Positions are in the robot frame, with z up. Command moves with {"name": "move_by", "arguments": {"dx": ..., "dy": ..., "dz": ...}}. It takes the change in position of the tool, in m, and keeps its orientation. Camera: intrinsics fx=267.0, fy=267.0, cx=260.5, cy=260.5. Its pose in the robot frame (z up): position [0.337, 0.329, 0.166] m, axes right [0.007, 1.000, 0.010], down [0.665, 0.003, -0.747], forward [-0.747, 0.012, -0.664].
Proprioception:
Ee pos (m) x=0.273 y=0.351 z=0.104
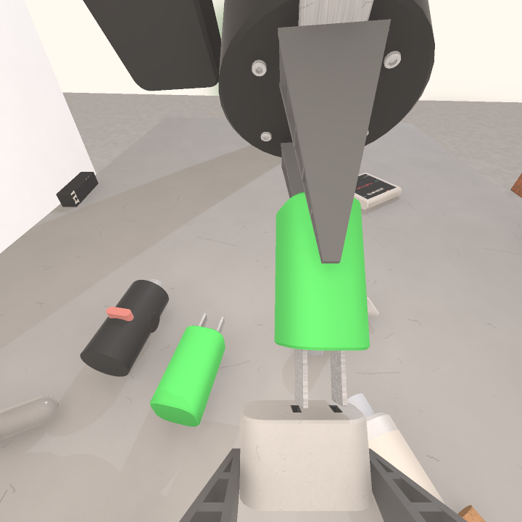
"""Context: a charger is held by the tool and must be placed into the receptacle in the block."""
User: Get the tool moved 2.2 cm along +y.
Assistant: {"name": "move_by", "arguments": {"dx": 0.000, "dy": 0.022, "dz": 0.000}}
